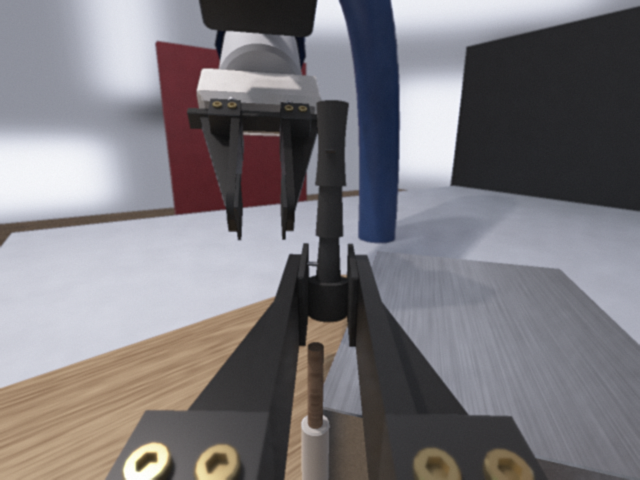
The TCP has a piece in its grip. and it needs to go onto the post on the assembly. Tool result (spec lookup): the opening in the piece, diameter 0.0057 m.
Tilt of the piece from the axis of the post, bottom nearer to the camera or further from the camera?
nearer
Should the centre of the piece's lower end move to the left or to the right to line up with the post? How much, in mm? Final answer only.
left, 4 mm
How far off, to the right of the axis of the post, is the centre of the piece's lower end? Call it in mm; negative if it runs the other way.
4
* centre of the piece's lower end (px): [327, 314]
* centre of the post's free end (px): [315, 346]
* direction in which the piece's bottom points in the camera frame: [-0.02, 0.99, 0.16]
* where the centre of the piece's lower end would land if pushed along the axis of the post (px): [326, 342]
